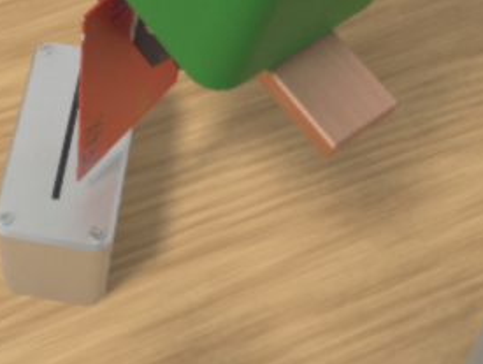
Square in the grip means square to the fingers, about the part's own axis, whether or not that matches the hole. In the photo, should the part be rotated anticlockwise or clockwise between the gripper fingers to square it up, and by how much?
It should be rotated 14° clockwise between the fingers.

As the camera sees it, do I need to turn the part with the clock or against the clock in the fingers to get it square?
with

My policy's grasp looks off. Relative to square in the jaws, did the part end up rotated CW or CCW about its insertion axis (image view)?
CCW

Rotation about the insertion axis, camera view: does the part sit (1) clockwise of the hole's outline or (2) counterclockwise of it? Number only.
1

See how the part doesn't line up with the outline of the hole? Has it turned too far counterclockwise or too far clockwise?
clockwise

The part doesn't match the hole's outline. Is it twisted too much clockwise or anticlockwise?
clockwise

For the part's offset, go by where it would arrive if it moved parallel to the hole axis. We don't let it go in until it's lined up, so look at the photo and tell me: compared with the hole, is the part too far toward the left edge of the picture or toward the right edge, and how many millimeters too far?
Toward the right edge, 20.6 mm

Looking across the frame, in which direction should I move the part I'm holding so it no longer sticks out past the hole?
To the left.

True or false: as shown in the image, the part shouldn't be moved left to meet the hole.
False

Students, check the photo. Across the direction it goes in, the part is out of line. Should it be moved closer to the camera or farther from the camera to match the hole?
Farther
